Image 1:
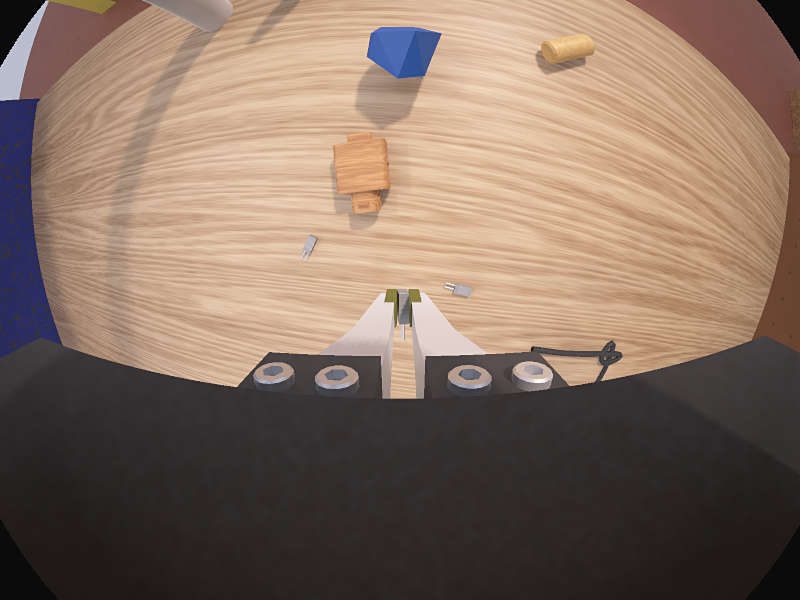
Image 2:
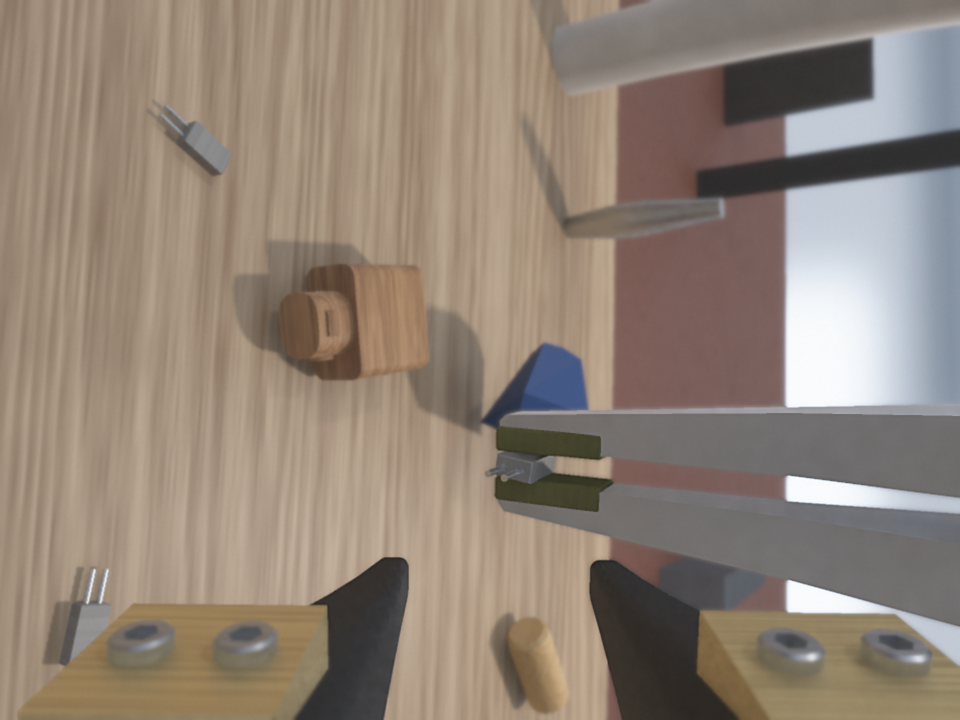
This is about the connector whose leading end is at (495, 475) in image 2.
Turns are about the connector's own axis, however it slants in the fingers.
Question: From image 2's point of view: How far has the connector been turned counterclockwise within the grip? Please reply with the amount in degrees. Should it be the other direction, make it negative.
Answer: -7.5
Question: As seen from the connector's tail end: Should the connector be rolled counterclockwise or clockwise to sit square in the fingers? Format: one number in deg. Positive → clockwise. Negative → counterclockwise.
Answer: 7.5
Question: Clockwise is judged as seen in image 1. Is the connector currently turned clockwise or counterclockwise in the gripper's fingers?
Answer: Counterclockwise
